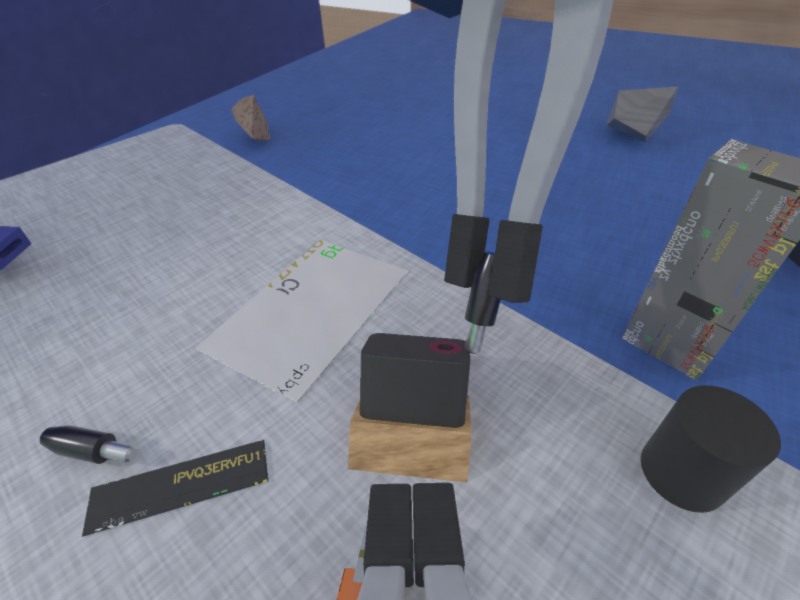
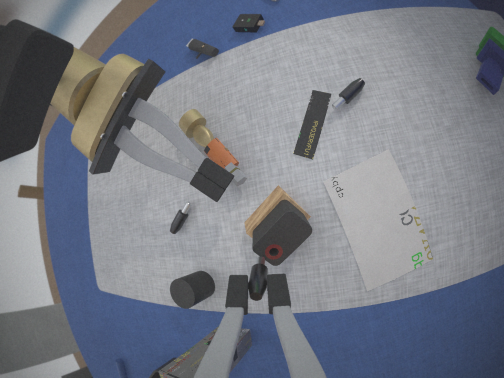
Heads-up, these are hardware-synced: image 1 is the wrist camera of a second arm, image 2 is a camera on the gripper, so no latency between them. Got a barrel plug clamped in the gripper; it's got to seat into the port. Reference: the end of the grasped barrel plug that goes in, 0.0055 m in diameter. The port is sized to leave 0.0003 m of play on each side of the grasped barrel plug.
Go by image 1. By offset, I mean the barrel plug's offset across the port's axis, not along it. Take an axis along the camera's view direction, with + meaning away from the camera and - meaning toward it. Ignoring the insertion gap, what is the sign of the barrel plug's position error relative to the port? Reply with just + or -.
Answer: -

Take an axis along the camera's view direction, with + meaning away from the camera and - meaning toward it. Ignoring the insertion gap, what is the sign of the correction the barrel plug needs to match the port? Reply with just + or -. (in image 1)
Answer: +

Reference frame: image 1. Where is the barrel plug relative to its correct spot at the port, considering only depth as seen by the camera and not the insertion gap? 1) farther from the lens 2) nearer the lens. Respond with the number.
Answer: 2

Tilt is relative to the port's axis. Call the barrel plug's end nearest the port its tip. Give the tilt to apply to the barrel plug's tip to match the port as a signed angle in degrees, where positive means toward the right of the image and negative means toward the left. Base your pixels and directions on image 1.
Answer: +7°

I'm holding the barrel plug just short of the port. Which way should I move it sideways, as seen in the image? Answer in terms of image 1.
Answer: Left.

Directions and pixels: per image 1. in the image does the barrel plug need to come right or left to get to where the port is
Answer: left
